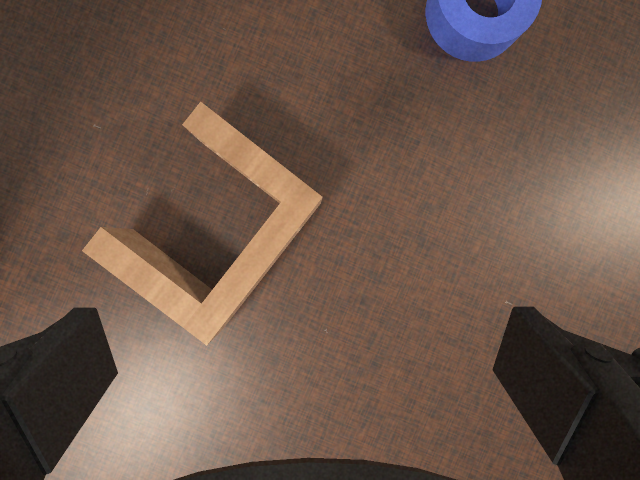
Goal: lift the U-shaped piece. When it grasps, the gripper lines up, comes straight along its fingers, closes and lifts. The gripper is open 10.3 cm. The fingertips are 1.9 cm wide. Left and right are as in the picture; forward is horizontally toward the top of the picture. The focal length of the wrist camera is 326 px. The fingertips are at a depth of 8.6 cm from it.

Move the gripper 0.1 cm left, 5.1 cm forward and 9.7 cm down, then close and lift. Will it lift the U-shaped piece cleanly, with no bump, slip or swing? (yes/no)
yes

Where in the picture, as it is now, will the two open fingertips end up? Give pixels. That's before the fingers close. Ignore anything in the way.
(214, 195) and (398, 197)

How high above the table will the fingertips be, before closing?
2.3 cm

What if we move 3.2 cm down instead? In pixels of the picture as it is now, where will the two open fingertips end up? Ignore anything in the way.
(164, 313) and (449, 312)

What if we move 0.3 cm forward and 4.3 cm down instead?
(176, 299) and (437, 298)

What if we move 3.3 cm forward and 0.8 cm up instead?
(87, 208) and (520, 212)

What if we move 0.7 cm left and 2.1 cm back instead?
(81, 424) and (476, 419)
